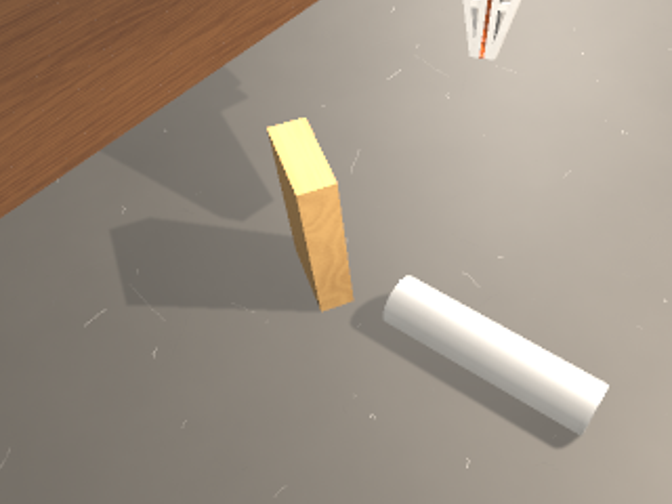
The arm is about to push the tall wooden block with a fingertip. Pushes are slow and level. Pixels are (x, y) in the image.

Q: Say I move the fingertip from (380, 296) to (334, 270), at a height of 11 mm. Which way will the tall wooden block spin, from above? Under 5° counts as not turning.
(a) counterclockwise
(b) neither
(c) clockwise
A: c
